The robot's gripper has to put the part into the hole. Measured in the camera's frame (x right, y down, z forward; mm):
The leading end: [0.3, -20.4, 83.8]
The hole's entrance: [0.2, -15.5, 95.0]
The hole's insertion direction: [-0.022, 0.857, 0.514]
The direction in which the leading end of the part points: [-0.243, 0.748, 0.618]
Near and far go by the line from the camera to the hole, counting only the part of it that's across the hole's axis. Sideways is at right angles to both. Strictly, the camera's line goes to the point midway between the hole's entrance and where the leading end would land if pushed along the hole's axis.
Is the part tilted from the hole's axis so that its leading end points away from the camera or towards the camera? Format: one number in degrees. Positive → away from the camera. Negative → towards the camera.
8.4
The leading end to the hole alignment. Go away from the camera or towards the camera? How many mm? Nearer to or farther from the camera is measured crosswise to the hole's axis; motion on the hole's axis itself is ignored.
7.1 mm away
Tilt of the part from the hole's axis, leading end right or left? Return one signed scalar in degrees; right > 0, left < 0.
-12.9
